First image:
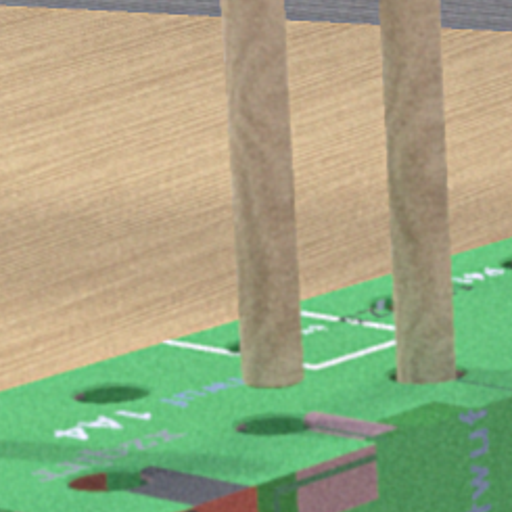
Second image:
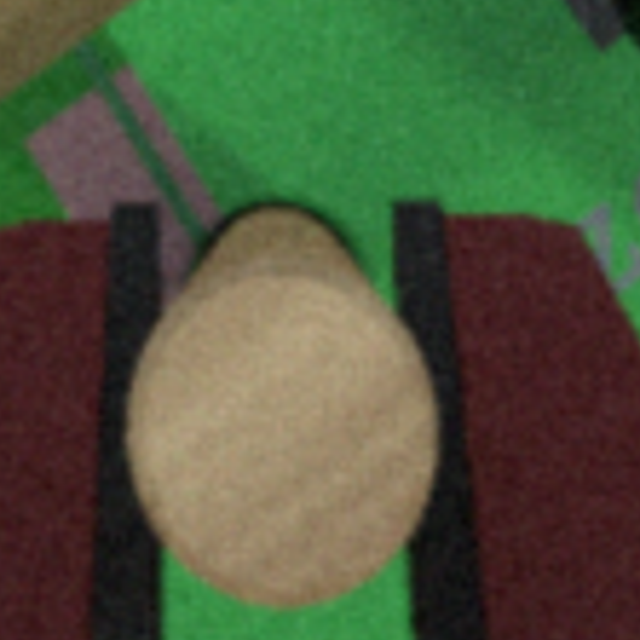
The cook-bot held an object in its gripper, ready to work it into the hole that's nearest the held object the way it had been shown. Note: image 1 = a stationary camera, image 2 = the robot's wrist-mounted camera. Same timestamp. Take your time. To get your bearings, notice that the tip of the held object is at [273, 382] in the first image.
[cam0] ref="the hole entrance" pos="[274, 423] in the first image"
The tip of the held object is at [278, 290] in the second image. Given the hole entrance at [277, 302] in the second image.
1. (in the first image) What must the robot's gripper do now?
It's lined up and straight, so guide it straight in.
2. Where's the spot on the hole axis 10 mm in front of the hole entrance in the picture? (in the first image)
[269, 325]
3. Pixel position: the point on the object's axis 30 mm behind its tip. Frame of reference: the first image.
[256, 80]
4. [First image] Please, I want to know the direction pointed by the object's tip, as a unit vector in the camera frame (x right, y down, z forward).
[0.04, 0.97, 0.25]
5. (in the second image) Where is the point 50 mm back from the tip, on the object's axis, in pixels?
[280, 364]
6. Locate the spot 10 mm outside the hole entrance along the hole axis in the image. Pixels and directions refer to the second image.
[277, 312]
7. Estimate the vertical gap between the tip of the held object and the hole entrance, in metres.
0.004 m
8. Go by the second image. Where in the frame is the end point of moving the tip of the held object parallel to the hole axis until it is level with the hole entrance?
[278, 286]
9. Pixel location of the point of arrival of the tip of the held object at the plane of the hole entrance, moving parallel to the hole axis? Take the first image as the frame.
[275, 425]
